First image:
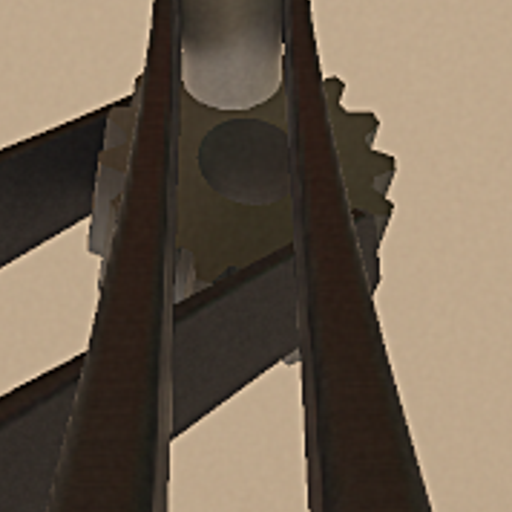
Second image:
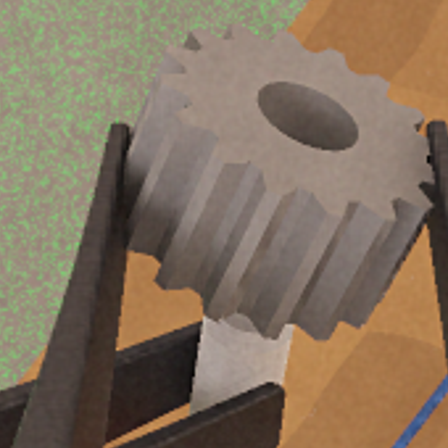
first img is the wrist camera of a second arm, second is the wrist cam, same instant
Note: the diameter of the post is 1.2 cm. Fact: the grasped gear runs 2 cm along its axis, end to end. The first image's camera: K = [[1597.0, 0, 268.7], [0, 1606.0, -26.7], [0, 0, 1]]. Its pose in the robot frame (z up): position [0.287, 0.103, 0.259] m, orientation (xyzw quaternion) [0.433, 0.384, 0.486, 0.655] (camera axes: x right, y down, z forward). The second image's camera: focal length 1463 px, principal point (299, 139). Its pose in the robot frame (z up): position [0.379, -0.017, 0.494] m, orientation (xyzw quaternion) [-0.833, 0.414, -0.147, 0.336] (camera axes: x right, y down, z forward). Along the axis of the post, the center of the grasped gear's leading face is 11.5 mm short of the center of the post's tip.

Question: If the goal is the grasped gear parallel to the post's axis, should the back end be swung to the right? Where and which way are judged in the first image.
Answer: Yes
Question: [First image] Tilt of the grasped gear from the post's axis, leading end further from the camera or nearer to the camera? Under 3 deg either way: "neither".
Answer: Nearer
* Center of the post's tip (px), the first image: (232, 88)
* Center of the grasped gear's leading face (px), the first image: (250, 160)
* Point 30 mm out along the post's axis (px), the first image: (234, 260)
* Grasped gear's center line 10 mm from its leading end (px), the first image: (238, 205)
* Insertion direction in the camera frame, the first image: [0.01, -0.80, -0.60]
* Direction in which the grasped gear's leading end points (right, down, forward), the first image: [0.16, -0.67, -0.72]
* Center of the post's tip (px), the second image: (250, 312)
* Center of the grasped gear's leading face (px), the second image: (249, 235)
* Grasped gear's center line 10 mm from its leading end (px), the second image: (278, 176)
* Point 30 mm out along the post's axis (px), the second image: (284, 121)
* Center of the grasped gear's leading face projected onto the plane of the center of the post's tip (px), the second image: (237, 303)
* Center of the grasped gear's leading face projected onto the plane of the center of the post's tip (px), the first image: (250, 91)
